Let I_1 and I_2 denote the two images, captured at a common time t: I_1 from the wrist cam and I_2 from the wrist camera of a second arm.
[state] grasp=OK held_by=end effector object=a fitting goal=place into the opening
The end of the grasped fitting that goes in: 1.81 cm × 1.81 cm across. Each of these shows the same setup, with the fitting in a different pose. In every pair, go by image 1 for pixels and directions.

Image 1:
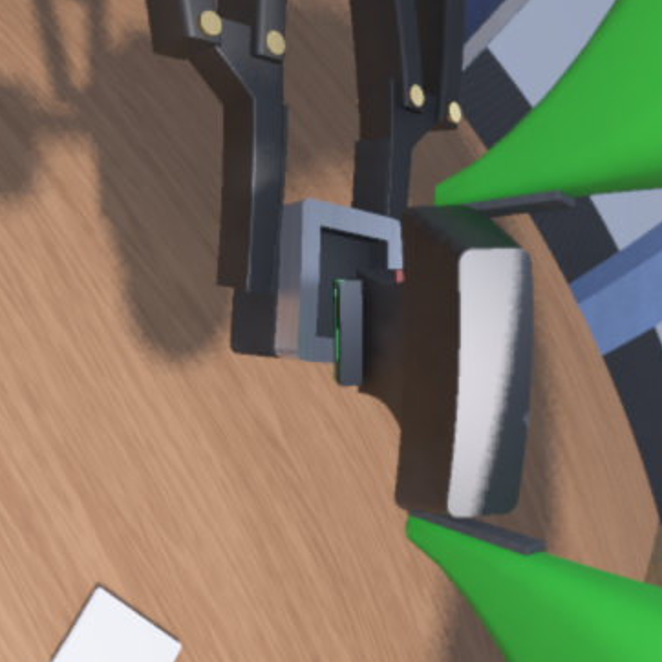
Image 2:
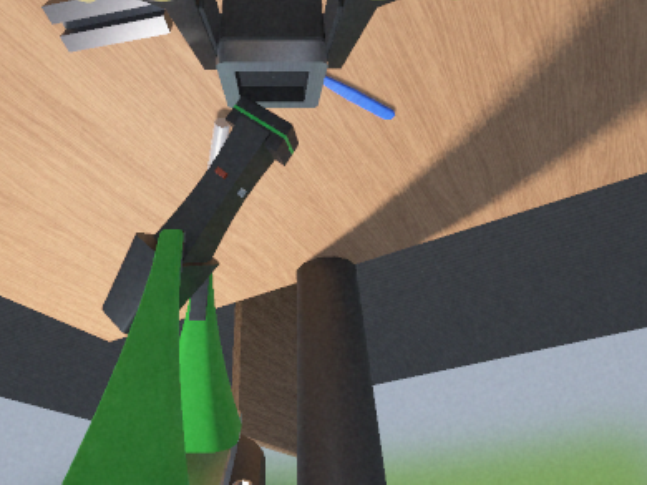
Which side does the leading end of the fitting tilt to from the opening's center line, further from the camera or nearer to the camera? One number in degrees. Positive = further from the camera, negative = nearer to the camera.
34
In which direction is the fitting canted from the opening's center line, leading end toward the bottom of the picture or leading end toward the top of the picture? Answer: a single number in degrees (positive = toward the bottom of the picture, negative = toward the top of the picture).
-4
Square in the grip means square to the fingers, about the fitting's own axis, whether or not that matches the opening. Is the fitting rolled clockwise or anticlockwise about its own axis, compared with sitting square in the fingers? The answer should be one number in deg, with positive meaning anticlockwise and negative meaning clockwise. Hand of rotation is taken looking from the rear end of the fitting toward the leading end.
6
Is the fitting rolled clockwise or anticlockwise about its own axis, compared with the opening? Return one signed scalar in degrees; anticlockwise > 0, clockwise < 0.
8
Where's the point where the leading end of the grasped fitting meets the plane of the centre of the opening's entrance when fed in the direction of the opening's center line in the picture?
[352, 326]

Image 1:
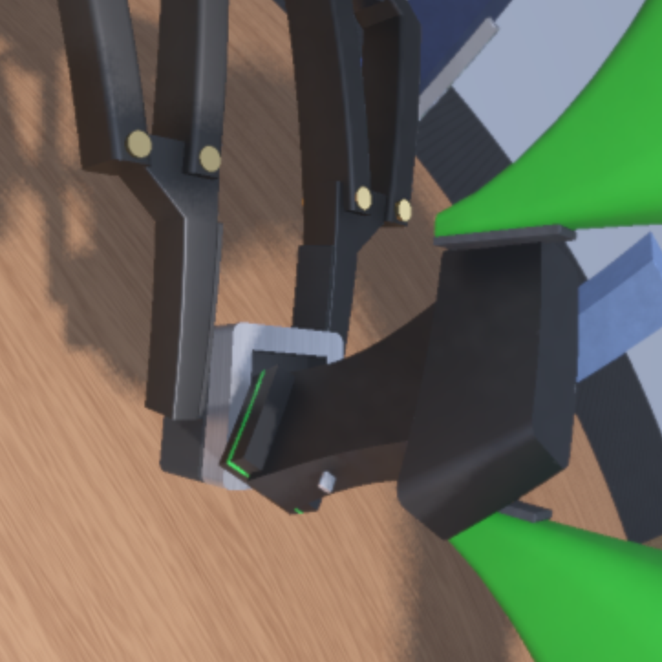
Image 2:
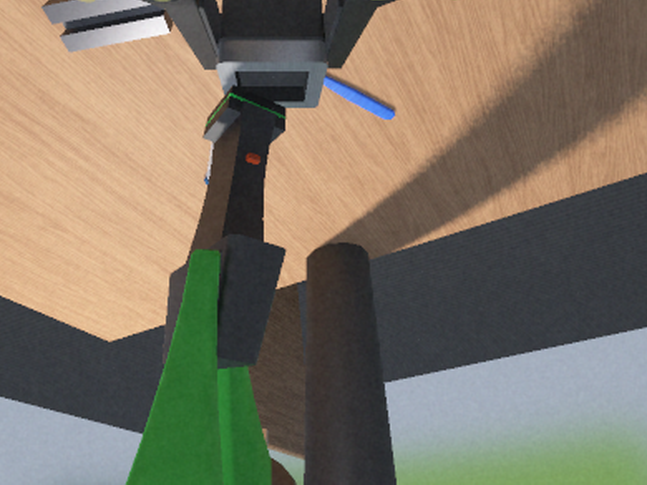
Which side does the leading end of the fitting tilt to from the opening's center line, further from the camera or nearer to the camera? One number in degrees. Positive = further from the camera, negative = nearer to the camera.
5
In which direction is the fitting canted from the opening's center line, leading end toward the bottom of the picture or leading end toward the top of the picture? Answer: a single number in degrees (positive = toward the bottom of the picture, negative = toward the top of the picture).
15
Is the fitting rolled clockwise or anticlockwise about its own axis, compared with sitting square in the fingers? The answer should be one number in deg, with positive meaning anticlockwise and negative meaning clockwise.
-29
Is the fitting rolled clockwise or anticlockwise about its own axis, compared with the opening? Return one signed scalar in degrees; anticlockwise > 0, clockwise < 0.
-30
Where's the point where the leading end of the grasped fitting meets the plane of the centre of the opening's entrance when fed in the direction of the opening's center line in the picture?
[254, 444]

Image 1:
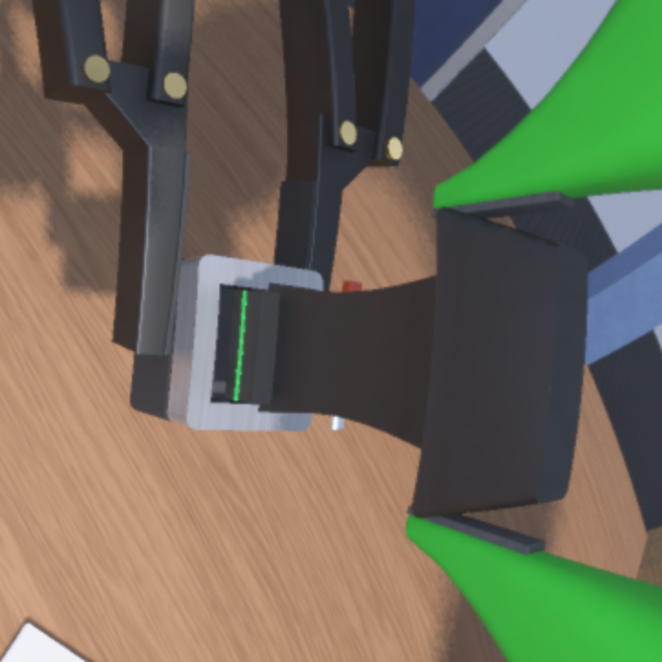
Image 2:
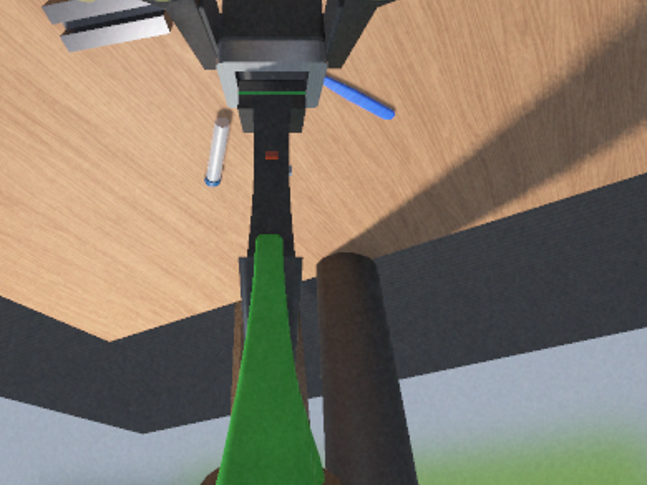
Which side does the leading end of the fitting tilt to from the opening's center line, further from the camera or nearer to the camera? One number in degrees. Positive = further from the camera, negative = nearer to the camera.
0
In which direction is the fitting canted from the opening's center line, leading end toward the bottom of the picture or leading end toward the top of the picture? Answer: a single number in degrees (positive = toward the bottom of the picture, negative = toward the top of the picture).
0
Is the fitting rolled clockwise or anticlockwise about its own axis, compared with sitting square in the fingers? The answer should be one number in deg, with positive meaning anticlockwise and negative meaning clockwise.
0
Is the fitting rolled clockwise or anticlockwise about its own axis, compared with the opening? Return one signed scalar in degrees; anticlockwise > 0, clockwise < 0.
0
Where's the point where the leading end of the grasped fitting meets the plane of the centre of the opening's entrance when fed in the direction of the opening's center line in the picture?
[260, 347]
